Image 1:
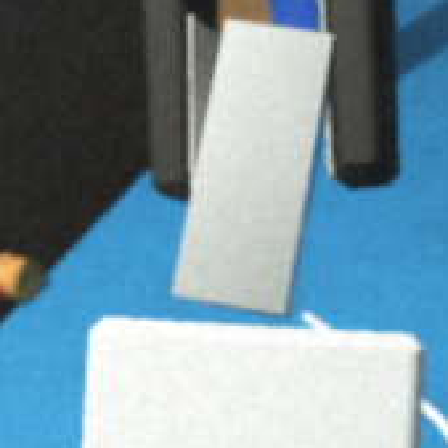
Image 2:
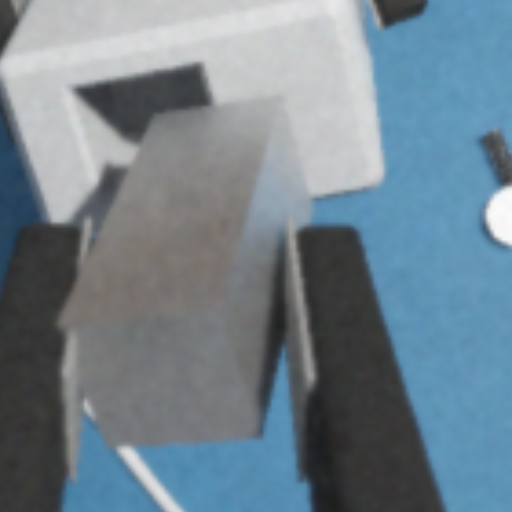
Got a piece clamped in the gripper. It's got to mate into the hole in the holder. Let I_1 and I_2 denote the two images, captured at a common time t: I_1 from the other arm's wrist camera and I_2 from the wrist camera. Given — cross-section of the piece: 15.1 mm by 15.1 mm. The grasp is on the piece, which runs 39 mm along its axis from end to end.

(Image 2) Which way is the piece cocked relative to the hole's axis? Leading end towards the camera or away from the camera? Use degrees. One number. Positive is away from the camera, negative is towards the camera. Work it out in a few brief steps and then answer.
Leading end at (234, 161)
30 mm back along its center line: (180, 323)
If it were straight, that would be at (218, 316)
The difference has a component of 14.0 px away from the camera
At about 8.37 px/mm, that's 14.0 / 8.37 = 1.7 mm
Its back end leans asin(1.7 / 30) = 3° that way, so its leading end points towards the camera
Final answer: -3
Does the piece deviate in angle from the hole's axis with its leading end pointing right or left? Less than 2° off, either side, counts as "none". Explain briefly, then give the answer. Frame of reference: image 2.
Leading end at (234, 161)
30 mm back along its center line: (180, 323)
If it were straight, that would be at (218, 316)
The difference has a component of 35.7 px left
At about 10.64 px/mm, that's 35.7 / 10.64 = 3.4 mm
Its back end leans asin(3.4 / 30) = 7° that way, so its leading end points right
Final answer: right
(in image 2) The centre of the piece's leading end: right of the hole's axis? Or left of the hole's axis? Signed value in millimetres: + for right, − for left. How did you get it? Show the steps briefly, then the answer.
Leading end at (234, 161), hole at (149, 138)
Gap along the axis ≈ 2.9 mm
Pushed straight in, it lands at (235, 148)
Its miss has a component of 86.8 px right
Scale that way ≈ 8.59 px/mm
Offset = 86.8 / 8.59 = 10.1 mm
Final answer: 10.1
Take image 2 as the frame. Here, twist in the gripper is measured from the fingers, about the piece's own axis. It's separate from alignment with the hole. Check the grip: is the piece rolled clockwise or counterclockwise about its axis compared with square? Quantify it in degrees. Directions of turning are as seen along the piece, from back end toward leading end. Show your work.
Across its leading end, its midline runs from (172, 169) to (298, 151)
Square in the fingers, that would run from (170, 154) to (300, 167)
So it's rolled about 16° counterclockwise
Final answer: 16° counterclockwise
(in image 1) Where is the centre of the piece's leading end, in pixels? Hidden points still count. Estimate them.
(234, 307)
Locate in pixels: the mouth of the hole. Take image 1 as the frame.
(299, 331)
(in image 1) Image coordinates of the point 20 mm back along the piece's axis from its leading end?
(260, 169)
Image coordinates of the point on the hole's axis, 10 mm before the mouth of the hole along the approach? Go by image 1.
(303, 258)
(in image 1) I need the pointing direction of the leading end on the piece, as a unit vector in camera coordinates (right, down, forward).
[-0.18, 0.98, -0.11]
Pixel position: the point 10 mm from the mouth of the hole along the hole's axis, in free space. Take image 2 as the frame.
(139, 181)
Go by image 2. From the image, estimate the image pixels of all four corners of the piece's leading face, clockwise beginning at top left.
(154, 114), (282, 93), (313, 206), (190, 223)
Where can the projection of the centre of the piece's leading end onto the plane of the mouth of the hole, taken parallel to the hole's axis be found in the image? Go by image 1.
(232, 328)
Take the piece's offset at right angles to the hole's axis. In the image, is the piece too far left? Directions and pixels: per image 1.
Yes
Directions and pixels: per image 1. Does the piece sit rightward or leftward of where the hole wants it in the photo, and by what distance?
Leftward, 9.1 mm
